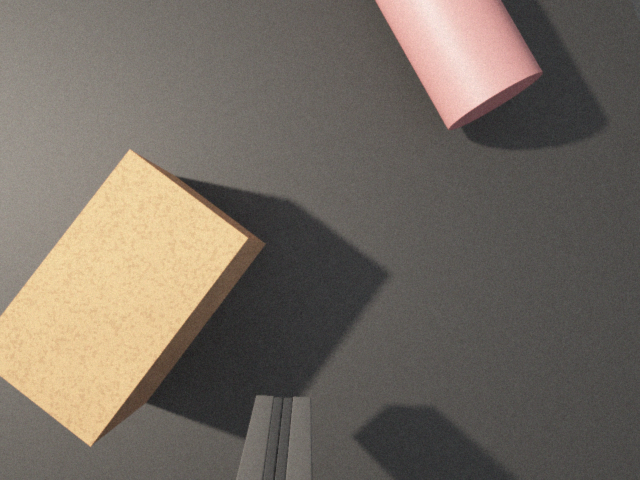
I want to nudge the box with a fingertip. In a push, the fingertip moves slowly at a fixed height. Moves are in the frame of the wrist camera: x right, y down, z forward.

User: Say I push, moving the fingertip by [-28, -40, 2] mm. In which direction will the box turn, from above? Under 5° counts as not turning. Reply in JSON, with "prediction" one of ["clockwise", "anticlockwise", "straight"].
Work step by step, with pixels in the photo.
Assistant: The push goes from [284, 416] to [188, 276].
In the photo, it goes mostly up.
The center of mass is at [138, 291]. Projected to the push's height, it's at [123, 293].
The push's line passes right of the center of mass.
Pushing up, right of the center of mass, turns it counterclockwise.
Answer: {"prediction": "anticlockwise"}
